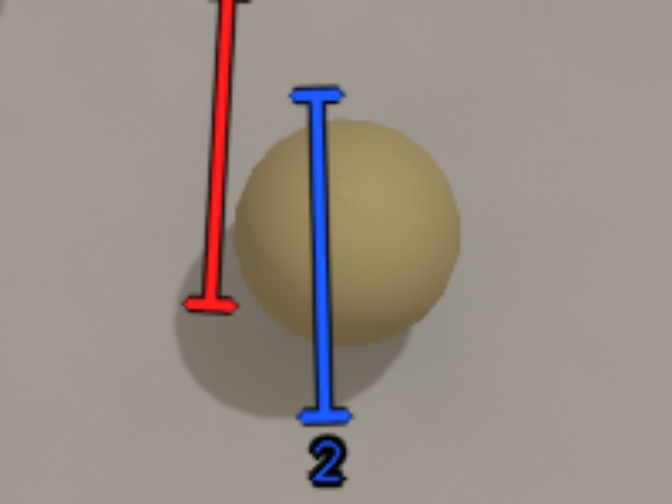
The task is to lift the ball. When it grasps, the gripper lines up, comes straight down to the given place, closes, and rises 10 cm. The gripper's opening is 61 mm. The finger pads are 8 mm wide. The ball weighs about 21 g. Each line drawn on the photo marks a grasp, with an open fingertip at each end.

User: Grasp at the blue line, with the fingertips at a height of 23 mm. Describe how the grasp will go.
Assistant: It's held firmly, and lifts cleanly.
